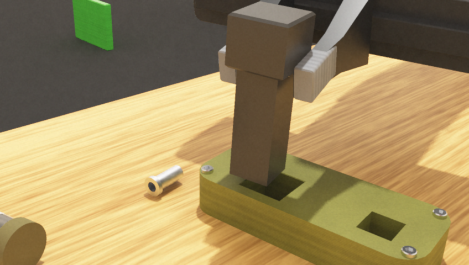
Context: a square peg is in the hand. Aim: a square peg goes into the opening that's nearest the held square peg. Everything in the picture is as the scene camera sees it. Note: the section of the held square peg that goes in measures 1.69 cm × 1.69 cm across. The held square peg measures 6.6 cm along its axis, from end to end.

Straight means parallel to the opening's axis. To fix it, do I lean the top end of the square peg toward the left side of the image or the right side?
Left side
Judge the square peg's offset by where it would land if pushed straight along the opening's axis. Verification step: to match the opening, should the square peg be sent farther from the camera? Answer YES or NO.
NO
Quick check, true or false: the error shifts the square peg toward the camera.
False
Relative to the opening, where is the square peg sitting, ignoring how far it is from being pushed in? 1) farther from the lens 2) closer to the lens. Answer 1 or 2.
1
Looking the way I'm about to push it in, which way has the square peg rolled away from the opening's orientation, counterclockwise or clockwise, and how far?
Counterclockwise, 8°.
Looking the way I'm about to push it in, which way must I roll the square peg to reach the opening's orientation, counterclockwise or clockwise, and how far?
Clockwise, 8°.
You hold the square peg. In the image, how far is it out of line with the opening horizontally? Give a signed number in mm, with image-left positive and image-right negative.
+6.3 mm
